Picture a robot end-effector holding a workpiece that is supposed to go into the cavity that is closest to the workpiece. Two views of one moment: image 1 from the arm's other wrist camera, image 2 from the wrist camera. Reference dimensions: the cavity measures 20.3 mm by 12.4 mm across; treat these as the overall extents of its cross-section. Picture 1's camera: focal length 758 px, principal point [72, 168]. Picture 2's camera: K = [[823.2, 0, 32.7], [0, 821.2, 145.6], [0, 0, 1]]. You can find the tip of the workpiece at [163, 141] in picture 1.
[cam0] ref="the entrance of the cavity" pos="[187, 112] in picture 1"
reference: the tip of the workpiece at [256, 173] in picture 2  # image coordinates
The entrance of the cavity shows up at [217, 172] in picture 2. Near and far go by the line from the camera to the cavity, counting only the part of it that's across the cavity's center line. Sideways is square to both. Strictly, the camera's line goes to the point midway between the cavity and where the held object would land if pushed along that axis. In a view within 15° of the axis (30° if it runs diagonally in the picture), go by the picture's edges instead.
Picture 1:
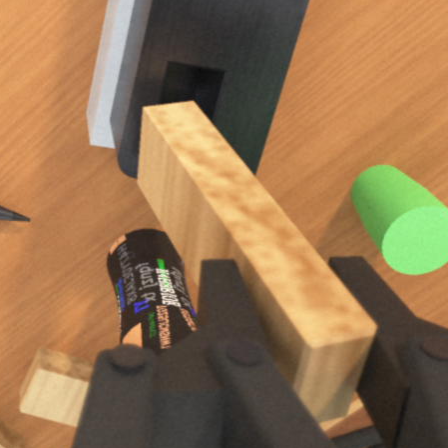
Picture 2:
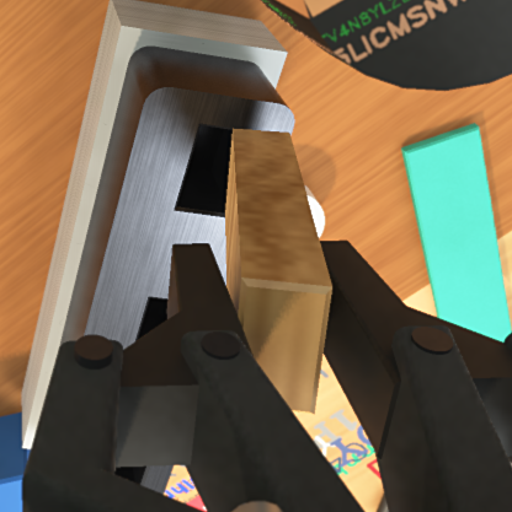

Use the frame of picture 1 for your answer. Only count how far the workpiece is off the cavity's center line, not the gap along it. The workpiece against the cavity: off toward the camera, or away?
away

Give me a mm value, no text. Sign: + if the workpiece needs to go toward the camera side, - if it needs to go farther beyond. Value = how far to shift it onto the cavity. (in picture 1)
1.1

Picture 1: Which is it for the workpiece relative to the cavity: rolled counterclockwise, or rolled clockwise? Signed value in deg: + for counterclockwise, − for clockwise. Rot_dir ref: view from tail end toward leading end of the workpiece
10

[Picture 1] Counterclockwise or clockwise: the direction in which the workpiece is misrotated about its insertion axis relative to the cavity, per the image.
counterclockwise

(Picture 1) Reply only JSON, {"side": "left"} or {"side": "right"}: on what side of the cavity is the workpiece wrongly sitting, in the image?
{"side": "left"}

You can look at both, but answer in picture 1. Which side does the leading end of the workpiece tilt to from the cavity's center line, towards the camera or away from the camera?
towards

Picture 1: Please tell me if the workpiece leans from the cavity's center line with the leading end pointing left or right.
left

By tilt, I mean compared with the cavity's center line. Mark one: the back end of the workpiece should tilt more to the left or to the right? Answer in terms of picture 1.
left
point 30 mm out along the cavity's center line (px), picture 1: [213, 170]
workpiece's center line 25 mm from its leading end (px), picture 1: [210, 209]
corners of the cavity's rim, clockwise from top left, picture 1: [170, 64], [225, 73], [202, 157], [150, 149]
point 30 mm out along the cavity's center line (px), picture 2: [253, 251]
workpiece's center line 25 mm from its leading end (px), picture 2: [262, 221]
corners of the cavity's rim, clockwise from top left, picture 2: [201, 126], [258, 135], [231, 215], [177, 208]
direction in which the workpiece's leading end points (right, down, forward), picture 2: [0.21, -0.31, 0.93]
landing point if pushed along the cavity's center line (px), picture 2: [247, 156]
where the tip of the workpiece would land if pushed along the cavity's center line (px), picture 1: [158, 128]
